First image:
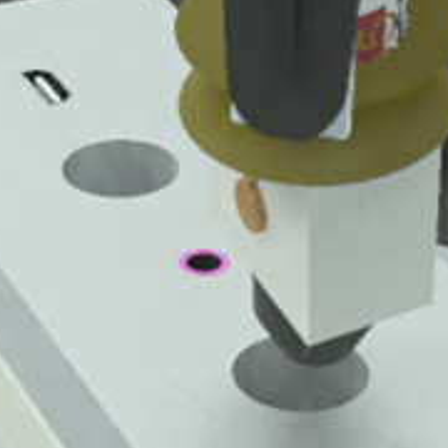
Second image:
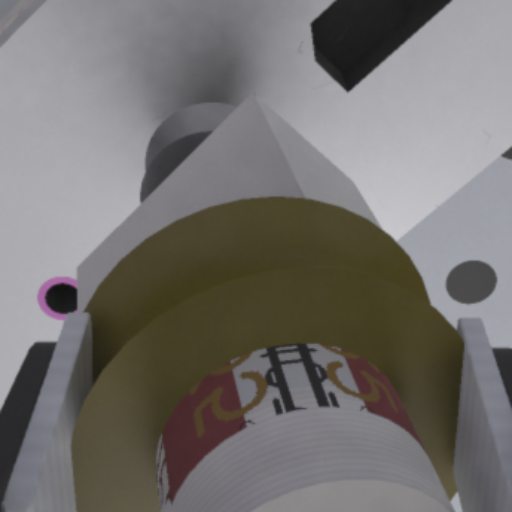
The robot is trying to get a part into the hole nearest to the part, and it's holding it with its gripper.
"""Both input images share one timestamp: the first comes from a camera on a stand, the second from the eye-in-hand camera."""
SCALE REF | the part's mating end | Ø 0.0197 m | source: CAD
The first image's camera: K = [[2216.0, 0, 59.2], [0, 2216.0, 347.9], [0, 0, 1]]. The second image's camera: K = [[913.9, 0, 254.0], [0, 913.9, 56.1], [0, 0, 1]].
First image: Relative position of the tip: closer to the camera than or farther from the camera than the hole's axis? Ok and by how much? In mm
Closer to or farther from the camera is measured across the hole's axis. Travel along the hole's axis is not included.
1 mm farther

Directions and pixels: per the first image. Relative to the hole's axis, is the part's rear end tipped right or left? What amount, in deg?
2° left

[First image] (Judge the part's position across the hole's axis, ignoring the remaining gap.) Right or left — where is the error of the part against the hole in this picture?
Right

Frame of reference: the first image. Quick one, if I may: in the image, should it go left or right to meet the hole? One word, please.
left

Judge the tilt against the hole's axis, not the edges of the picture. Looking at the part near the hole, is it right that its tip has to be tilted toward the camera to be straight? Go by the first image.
Yes
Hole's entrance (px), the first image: (300, 372)
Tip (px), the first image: (317, 340)
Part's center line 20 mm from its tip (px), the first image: (317, 241)
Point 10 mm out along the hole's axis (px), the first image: (302, 318)
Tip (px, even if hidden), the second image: (200, 168)
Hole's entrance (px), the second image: (212, 164)
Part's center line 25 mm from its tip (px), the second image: (226, 255)
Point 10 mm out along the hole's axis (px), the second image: (211, 195)
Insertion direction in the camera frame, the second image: [-0.03, -0.35, 0.94]
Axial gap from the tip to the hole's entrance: 5 mm
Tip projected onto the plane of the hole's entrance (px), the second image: (201, 153)
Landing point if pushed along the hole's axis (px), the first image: (315, 368)

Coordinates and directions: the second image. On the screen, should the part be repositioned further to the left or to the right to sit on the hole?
It should be repositioned further to the right.

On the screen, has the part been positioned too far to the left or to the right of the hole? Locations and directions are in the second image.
It has been positioned too far to the left.
